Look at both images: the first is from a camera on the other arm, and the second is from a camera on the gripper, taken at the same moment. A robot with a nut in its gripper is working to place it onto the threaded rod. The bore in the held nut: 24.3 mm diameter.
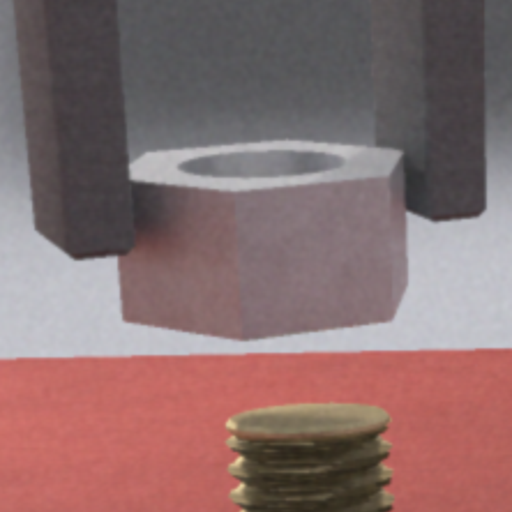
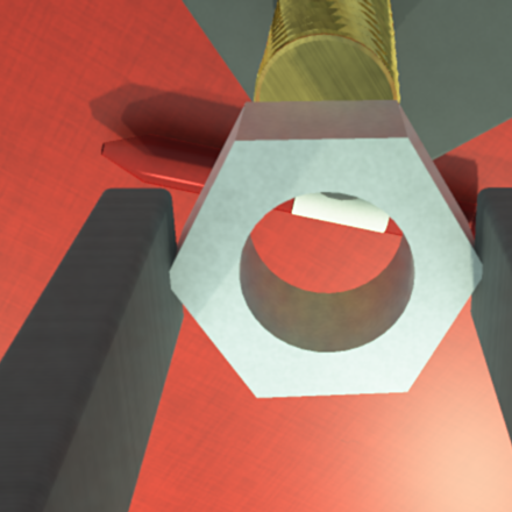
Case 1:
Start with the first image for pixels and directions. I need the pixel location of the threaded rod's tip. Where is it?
(307,414)

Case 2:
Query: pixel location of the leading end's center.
(270,303)

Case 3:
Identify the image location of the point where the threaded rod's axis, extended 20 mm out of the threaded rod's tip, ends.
(299,273)

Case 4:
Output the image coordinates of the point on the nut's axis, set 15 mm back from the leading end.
(264,201)

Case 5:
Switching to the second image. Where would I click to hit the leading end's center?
(326,223)

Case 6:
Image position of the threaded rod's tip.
(326,107)

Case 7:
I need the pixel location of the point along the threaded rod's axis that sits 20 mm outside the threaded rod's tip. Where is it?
(322,159)

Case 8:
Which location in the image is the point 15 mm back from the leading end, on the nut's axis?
(327,260)

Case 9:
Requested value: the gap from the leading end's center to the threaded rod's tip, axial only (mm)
15

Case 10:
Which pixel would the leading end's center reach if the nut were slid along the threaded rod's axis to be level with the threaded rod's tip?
(329,181)

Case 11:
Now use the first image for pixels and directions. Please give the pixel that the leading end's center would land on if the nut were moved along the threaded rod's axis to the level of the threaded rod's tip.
(275,403)

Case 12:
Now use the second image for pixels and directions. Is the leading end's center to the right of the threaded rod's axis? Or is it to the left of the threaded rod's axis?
right

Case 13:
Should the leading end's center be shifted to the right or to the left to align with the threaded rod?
left

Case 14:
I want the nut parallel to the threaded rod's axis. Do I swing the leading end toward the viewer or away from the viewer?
toward

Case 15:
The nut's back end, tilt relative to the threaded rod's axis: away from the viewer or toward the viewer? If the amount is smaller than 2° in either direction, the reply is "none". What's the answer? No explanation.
toward

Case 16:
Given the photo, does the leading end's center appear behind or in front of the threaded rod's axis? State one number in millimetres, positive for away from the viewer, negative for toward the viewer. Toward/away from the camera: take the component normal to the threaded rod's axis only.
13

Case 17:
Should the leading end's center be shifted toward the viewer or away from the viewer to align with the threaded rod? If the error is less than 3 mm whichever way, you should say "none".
toward
